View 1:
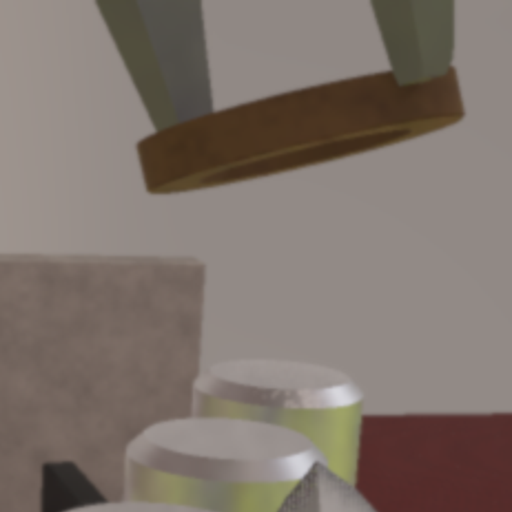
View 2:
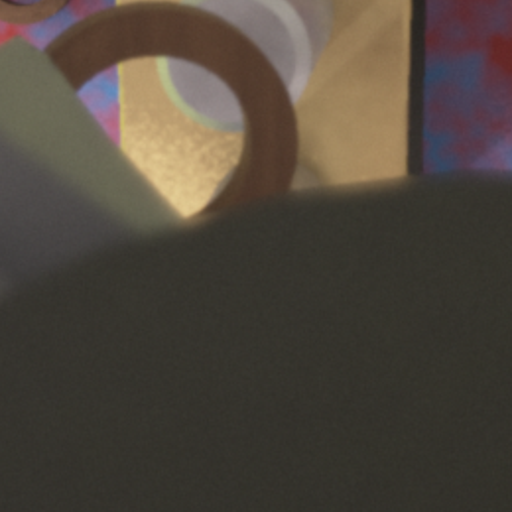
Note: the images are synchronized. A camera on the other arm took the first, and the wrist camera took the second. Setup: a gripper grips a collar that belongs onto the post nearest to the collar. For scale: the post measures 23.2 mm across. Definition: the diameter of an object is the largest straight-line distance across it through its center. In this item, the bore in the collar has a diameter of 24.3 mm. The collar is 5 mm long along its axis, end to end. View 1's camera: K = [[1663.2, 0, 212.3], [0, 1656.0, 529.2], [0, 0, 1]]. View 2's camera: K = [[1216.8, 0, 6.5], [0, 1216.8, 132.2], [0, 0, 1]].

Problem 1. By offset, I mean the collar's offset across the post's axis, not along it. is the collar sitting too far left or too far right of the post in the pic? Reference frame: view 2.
too far left

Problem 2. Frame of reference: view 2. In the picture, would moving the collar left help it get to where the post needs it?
No

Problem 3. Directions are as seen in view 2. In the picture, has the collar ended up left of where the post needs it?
Yes

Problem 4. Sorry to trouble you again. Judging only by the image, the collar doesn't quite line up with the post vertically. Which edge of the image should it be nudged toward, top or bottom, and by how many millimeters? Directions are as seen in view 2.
Top, 4.9 mm

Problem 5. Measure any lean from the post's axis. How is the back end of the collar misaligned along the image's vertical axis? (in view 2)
Tilted down

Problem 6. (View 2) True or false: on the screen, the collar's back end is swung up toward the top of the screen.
False

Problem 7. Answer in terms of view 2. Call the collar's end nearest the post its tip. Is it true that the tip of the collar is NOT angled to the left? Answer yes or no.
no

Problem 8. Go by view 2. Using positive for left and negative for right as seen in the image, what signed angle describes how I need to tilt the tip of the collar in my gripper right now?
-18.4°
